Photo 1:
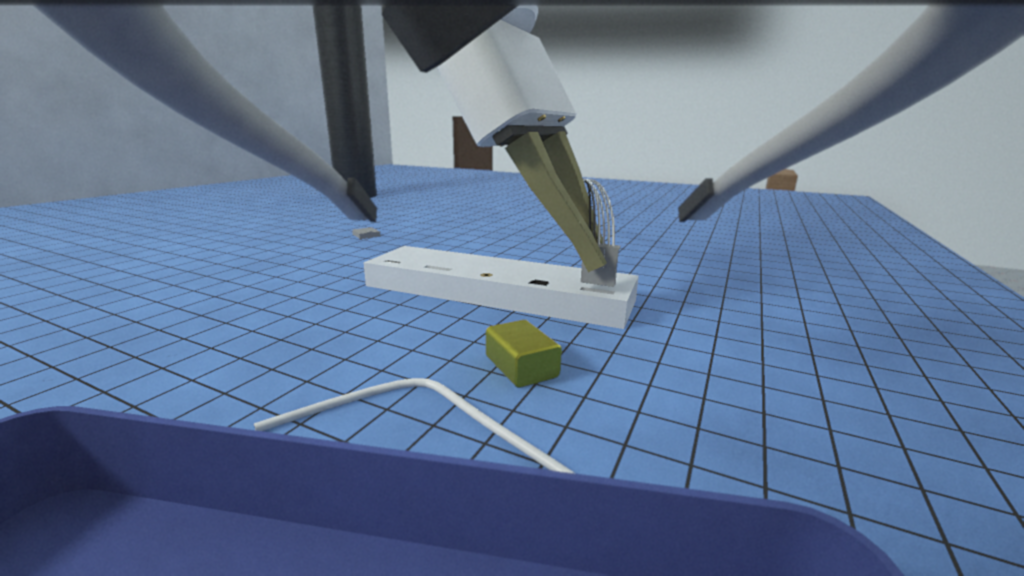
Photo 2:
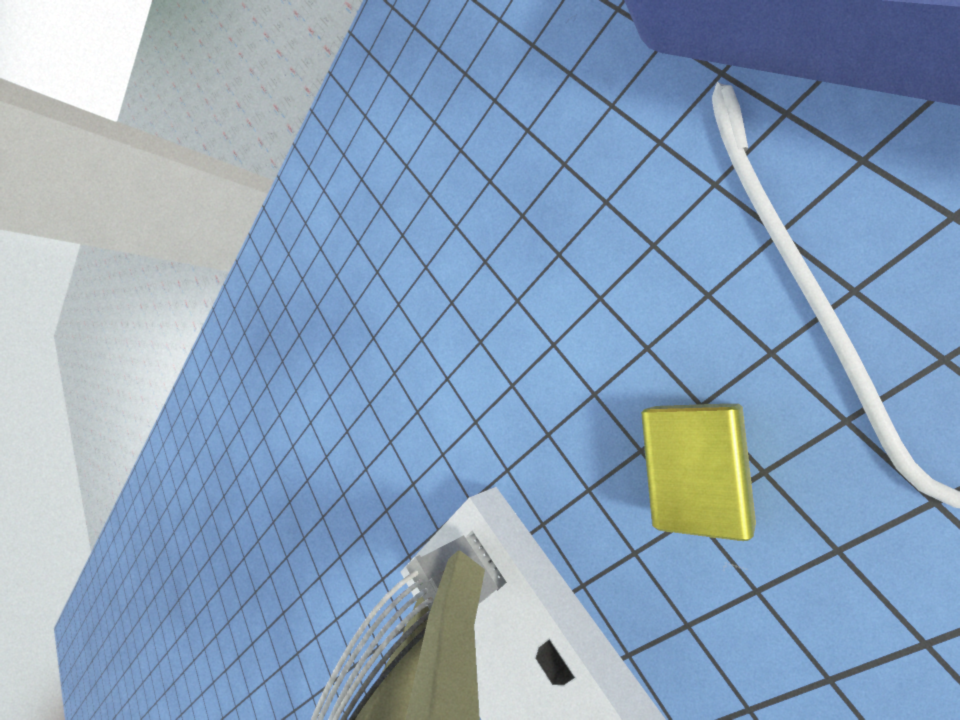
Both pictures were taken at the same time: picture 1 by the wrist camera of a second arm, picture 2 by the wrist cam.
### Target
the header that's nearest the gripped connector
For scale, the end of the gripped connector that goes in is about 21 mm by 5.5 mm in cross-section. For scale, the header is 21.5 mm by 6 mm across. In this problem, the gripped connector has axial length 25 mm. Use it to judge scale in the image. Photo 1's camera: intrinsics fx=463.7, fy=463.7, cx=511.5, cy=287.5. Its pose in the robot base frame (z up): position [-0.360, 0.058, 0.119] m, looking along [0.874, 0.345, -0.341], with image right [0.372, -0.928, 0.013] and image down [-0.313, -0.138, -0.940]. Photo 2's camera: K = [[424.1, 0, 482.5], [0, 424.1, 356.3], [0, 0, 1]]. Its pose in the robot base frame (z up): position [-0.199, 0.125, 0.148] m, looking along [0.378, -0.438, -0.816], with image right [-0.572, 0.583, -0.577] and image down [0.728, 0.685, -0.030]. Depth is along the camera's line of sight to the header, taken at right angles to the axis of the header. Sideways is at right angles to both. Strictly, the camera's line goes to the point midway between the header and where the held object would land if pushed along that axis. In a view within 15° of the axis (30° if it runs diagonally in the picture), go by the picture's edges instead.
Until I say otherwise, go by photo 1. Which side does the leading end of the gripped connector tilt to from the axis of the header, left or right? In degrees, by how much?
0.0°
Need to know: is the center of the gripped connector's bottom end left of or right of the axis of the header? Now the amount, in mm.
0.0 mm
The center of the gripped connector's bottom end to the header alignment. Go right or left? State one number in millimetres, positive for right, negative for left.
0.0
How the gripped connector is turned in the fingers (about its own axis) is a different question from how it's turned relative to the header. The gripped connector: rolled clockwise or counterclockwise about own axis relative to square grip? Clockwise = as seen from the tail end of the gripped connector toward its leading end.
Counterclockwise
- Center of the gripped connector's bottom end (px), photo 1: (597, 283)
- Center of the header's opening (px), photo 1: (597, 290)
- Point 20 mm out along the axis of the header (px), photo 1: (599, 260)
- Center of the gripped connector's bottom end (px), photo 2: (476, 564)
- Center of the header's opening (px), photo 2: (484, 559)
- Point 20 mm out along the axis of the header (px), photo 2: (449, 581)
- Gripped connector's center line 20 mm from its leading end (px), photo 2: (439, 588)
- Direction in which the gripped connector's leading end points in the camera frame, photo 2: [0.58, 0.03, 0.82]
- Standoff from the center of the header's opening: 4.8 mm
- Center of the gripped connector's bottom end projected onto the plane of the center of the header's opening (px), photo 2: (484, 559)
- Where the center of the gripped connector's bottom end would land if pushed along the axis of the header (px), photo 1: (597, 290)
